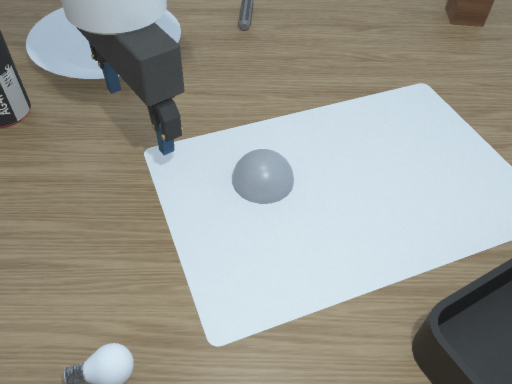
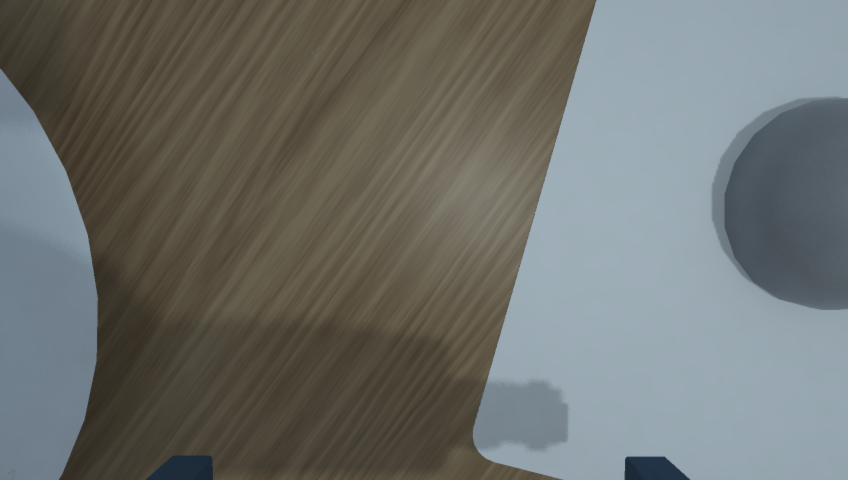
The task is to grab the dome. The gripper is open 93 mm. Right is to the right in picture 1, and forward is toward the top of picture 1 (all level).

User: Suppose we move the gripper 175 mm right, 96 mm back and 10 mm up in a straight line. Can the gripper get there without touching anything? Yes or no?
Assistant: Yes
